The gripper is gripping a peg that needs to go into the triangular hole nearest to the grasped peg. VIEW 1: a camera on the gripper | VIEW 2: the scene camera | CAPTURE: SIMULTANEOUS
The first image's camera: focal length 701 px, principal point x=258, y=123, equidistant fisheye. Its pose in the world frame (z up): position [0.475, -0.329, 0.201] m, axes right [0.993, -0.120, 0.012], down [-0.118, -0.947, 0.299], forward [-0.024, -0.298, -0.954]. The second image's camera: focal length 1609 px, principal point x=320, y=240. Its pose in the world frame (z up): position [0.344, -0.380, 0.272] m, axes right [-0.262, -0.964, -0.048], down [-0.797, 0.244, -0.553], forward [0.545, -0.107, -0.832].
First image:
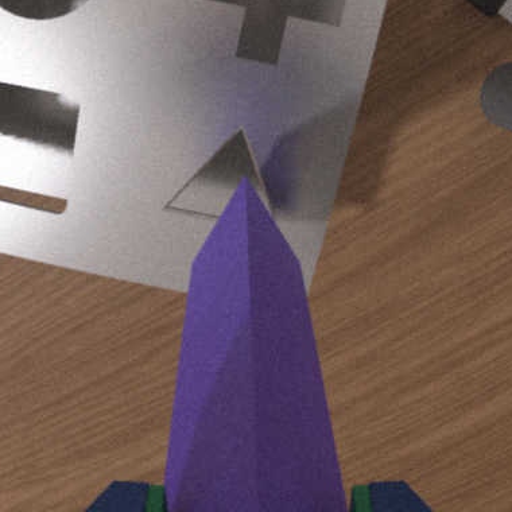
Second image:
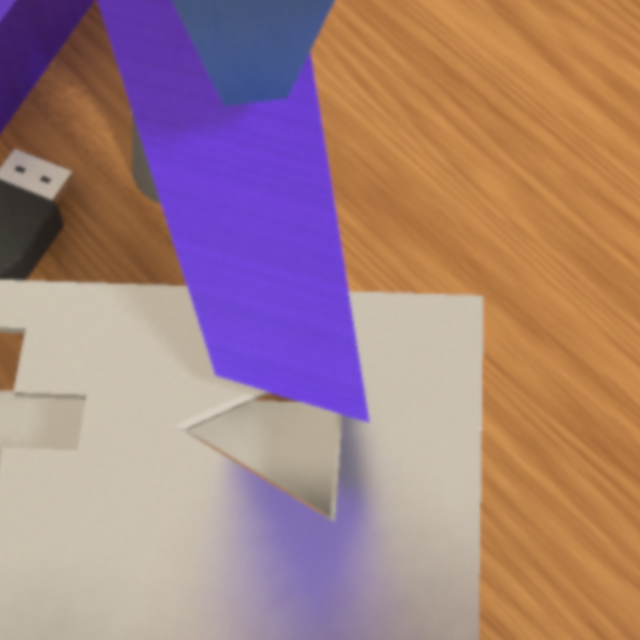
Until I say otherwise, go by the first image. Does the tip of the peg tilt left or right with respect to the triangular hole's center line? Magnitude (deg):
1° left
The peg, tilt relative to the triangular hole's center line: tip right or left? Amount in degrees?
1° left
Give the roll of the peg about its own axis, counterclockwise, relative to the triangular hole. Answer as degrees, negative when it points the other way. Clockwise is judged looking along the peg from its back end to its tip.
12
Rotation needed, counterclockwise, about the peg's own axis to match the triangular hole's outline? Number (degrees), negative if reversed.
-12
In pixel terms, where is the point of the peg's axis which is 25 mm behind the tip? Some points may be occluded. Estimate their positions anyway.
x=247, y=282
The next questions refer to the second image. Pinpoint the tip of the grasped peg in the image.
x=310, y=362
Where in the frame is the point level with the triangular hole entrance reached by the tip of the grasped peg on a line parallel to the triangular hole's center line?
x=314, y=401
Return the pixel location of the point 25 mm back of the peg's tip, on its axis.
x=291, y=275
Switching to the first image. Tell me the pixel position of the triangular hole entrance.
x=228, y=190
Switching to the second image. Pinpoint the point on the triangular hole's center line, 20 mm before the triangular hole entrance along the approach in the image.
x=276, y=369
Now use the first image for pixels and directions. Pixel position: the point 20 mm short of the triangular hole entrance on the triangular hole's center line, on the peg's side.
x=225, y=225
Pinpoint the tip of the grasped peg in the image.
x=245, y=232
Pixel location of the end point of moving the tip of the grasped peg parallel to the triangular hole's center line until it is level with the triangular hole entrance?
x=246, y=210
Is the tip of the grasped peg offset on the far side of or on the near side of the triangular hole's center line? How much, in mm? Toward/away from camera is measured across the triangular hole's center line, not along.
5.1 mm to the far side
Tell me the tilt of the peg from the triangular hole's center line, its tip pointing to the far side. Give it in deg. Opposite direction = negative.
3
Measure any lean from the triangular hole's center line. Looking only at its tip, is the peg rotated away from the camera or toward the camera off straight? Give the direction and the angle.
Away from the camera, 3°
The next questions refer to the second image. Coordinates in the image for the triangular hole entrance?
x=285, y=430
